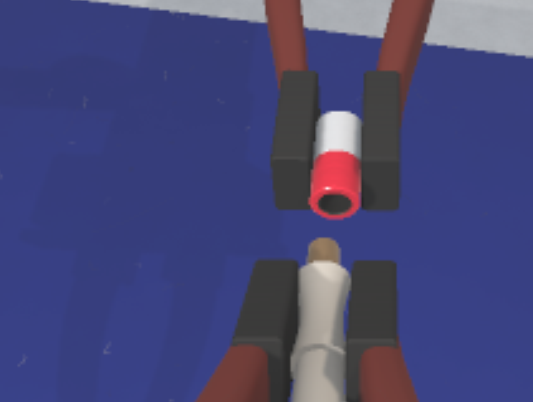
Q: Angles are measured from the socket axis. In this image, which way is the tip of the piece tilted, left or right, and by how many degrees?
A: Left, 2 degrees
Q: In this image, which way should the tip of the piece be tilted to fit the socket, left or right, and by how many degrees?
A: Right, 2 degrees
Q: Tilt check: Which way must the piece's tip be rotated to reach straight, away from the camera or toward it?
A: The tip must be rotated 12° toward the camera.
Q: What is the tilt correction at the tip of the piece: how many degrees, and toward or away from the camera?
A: 12° toward the camera
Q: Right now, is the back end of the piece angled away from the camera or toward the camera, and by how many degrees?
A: Toward the camera, 12 degrees
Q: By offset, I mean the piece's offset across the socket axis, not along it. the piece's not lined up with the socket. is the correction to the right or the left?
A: to the right
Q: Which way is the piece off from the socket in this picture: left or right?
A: left
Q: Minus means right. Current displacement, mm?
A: 1.8 mm
